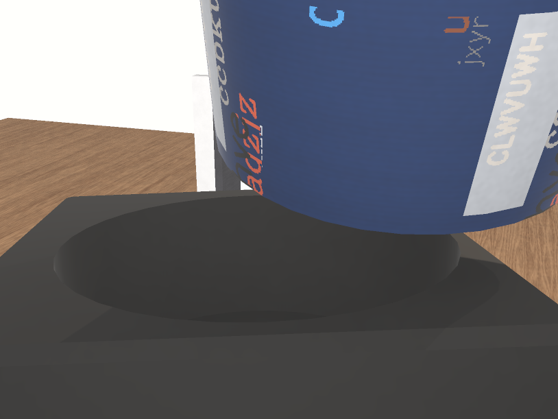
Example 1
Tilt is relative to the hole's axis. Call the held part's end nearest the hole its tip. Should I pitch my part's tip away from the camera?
No.

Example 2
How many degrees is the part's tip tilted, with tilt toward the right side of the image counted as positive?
-3°

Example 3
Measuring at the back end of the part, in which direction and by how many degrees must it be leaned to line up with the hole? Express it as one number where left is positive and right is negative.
+3°

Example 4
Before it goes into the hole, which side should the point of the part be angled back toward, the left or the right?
It should be angled back toward the right.

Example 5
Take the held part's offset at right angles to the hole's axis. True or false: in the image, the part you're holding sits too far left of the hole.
False

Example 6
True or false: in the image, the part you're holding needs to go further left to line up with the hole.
True

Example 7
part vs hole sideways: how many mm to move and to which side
19.2 mm, left

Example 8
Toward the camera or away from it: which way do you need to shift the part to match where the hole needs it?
Away

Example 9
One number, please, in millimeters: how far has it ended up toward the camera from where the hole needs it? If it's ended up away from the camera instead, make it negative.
+2.8 mm
